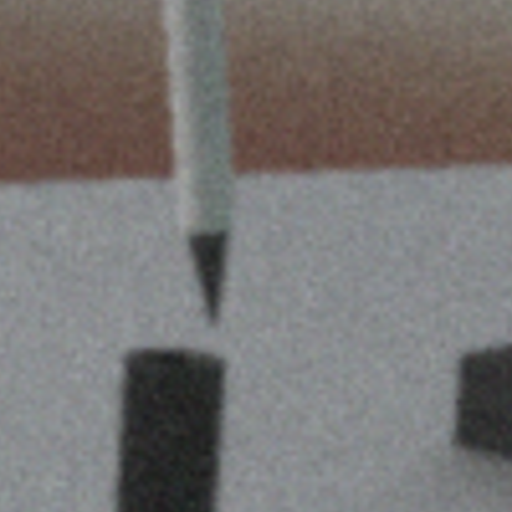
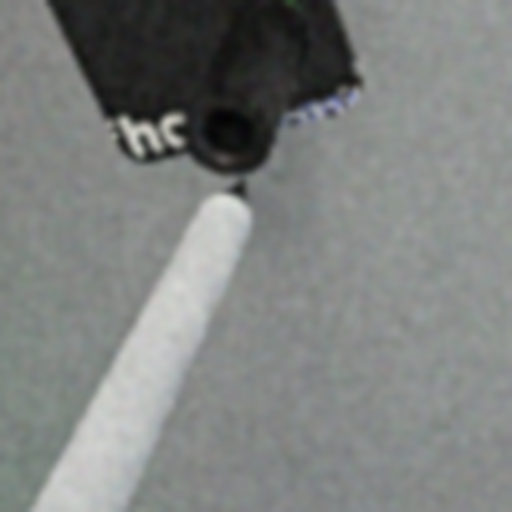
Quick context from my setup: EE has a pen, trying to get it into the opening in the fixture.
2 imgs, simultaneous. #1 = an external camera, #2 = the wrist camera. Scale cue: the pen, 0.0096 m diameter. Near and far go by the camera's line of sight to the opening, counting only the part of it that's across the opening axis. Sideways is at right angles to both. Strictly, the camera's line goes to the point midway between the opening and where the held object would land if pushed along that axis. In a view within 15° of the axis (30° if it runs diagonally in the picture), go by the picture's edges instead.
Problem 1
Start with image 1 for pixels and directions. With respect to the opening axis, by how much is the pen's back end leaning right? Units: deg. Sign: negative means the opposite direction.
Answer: -7
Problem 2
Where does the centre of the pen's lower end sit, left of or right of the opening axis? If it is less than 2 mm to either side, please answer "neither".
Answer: Right
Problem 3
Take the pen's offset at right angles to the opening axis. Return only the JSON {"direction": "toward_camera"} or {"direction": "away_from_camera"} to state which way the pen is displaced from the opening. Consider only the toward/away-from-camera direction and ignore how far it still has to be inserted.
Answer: {"direction": "away_from_camera"}
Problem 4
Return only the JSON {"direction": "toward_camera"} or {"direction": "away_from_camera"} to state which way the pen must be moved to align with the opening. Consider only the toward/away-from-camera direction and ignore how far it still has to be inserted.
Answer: {"direction": "toward_camera"}
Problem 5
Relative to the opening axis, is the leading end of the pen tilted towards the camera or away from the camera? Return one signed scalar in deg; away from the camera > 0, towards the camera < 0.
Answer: 0
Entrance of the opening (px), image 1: [175, 358]
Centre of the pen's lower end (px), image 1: [214, 326]
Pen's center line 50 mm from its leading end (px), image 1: [196, 46]
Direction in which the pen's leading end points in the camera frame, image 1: [0.04, 0.97, 0.24]
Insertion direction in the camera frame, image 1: [-0.08, 0.97, 0.22]
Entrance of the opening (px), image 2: [227, 135]
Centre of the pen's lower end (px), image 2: [245, 180]
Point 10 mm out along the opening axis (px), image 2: [216, 160]
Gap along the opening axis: 5.2 mm
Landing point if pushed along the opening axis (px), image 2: [250, 166]
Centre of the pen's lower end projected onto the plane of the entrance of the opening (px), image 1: [212, 355]
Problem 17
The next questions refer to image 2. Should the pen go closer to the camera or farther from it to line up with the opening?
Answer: Closer
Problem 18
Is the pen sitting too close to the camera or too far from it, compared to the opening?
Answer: Too far
